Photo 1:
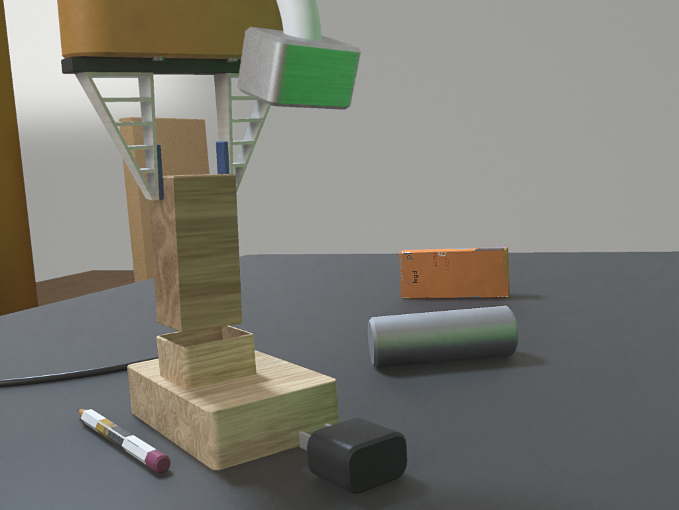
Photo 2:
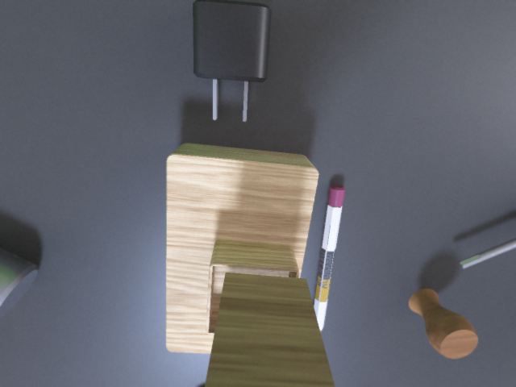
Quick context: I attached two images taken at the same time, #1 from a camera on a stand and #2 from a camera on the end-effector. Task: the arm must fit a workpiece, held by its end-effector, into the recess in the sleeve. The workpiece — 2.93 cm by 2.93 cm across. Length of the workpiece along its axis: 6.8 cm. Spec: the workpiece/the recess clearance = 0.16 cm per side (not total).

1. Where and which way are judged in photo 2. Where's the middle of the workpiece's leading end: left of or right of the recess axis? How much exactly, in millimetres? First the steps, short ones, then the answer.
Tip at (262, 307), recess at (251, 303)
Gap along the axis ≈ 6.6 mm
Pushed straight in, it lands at (261, 295)
Its miss has a component of 10.5 px right
Scale that way ≈ 2.49 px/mm
Offset = 10.5 / 2.49 = 4.2 mm
Answer: Right, 4.2 mm
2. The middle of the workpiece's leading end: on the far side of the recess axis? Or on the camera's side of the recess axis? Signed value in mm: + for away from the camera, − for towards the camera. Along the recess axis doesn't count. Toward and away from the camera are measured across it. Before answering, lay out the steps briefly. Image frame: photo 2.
Photo 2: tip at (262, 307), recess at (251, 303)
Photo 1: tip at (199, 323), recess at (204, 334)
Let g be the gap along the axis, d the offset away from photo 2's camera, and s the offset to the right in photo 2
s ≈ 4.2 mm
In photo 2 it looks 1.5 mm out along the axis: 0.64 g + 0.76 d - 0.02 s = 1.5
In photo 1 it looks 5.4 mm out along the axis: 0.98 g + 0.18 d - 0.1 s = 5.4
Solving: g = 6.6 mm, d = -3.5 mm
Answer: -3.5
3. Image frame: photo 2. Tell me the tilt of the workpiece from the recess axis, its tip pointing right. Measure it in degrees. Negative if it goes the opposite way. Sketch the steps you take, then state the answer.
Tip at (262, 307)
30 mm back along its center line: (263, 380)
If it were straight, that would be at (266, 381)
The difference has a component of 3.0 px left
At about 3.54 px/mm, that's 3.0 / 3.54 = 0.8 mm
Its tail end leans asin(0.8 / 30) = 2° that way, so its tip points right
Answer: 2
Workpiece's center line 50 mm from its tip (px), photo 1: (193, 214)
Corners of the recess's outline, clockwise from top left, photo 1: (158, 335), (221, 324), (251, 333), (185, 346)
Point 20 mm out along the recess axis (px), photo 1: (200, 292)
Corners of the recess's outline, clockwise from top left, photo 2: (212, 266), (297, 272), (285, 336), (208, 332)
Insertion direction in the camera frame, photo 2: [-0.04, -0.34, 0.94]
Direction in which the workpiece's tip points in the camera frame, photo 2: [-0.01, -0.32, 0.95]
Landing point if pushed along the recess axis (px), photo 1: (200, 337)
